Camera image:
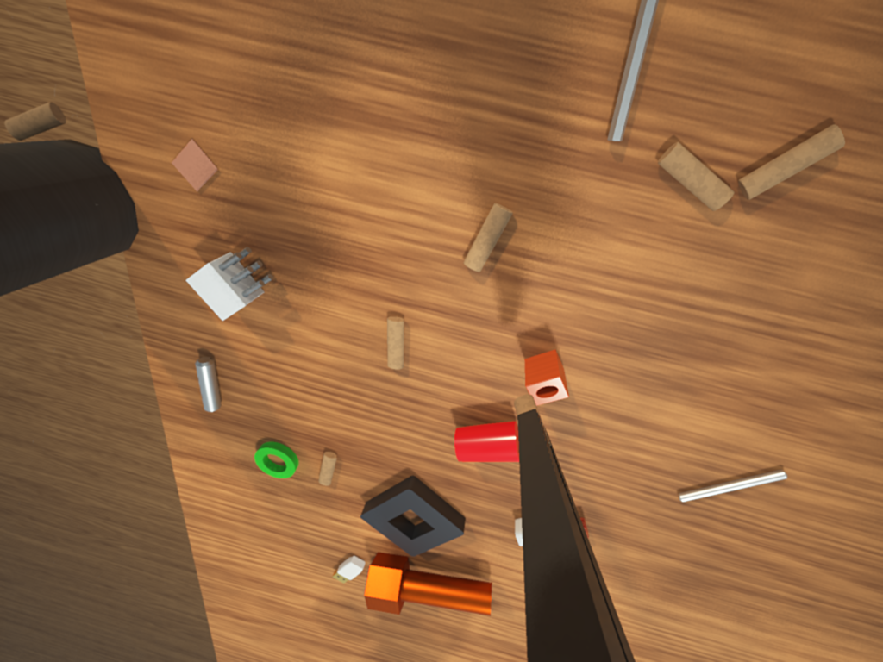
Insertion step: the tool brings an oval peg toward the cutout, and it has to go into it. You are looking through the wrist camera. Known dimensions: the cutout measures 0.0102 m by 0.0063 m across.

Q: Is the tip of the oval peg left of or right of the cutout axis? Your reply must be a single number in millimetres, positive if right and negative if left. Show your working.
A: Leading end at (523, 399), cutout at (547, 392)
Gap along the axis ≈ 10.9 mm
Pushed straight in, it lands at (522, 384)
Its miss has a component of 23.8 px left
Scale that way ≈ 2.23 px/mm
Offset = 23.8 / 2.23 = 10.7 mm
Answer: -10.7

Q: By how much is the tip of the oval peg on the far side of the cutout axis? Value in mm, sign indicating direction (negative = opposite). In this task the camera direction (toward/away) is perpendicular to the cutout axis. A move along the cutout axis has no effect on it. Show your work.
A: Leading end at (523, 399), cutout at (547, 392)
Gap along the axis ≈ 10.9 mm
Pushed straight in, it lands at (522, 384)
Its miss has a component of 8.2 px toward the camera
Scale that way ≈ 1.75 px/mm
Offset = 8.2 / 1.75 = 4.7 mm
Answer: -4.7

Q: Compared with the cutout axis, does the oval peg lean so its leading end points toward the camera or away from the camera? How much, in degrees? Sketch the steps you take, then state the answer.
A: Leading end at (523, 399)
10 mm back along its center line: (528, 414)
If it were straight, that would be at (523, 415)
The difference has a component of 0.5 px toward the camera
At about 1.88 px/mm, that's 0.5 / 1.88 = 0.3 mm
Its tail end leans asin(0.3 / 10) = 2° that way, so its leading end points away from the camera
Answer: 2° away
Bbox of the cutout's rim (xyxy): [536, 385, 558, 397]
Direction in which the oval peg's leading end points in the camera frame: [-0.01, -0.44, 0.90]
